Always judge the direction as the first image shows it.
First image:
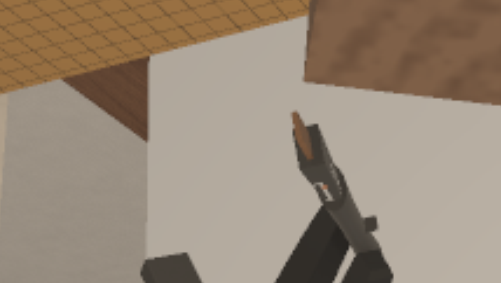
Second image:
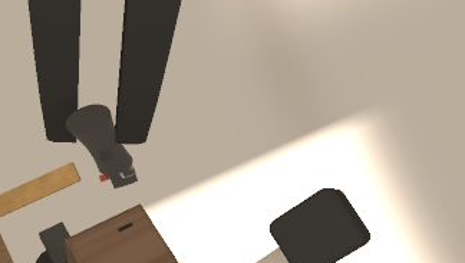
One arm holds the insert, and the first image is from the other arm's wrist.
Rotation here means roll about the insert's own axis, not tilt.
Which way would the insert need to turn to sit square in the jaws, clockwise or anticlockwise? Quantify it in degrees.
anticlockwise, 18 deg

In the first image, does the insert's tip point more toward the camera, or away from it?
toward
